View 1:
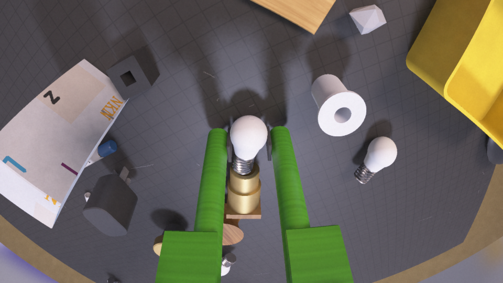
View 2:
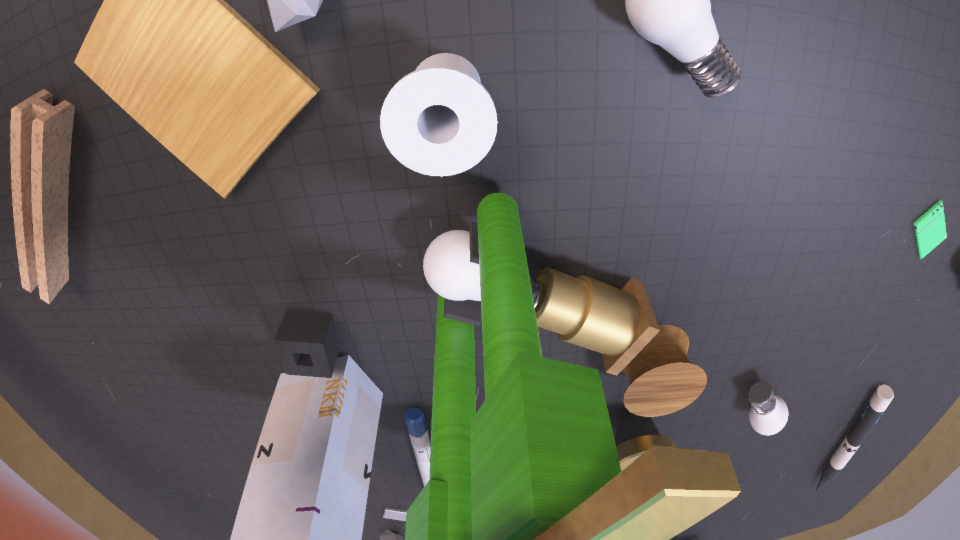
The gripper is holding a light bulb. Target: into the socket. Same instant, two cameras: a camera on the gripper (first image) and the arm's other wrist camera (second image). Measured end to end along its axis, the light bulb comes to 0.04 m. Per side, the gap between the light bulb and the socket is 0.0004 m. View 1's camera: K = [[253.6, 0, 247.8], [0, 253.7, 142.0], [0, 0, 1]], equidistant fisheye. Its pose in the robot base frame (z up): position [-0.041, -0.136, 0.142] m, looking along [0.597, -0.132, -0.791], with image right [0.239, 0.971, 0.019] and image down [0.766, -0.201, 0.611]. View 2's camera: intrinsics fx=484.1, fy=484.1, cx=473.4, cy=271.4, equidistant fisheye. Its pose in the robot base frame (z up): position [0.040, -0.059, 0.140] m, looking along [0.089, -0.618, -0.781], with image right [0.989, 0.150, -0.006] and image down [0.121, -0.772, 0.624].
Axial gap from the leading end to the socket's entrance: 1.9 mm
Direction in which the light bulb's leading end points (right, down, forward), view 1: [-0.15, 0.78, 0.61]
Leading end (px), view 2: (530, 299)
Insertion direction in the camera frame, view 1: [-0.04, 0.79, 0.61]
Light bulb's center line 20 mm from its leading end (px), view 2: (481, 276)
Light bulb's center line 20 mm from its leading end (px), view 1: (246, 145)

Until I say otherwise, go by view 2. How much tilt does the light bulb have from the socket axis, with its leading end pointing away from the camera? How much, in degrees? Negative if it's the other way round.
4
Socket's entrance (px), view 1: (244, 168)

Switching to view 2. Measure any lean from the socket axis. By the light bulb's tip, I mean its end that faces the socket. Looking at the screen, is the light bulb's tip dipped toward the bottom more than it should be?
Yes

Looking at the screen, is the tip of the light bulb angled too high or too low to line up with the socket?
Too low
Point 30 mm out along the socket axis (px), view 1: (246, 133)
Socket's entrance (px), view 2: (537, 294)
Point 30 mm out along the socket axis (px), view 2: (458, 266)
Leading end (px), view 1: (242, 167)
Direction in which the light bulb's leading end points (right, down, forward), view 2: [0.86, 0.40, 0.32]
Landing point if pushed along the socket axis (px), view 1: (242, 169)

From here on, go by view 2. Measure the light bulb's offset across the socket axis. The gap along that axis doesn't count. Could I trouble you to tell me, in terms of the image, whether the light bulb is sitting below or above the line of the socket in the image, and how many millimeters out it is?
Below, 2.2 mm

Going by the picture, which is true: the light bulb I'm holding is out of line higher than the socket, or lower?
lower
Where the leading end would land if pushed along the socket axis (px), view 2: (535, 300)
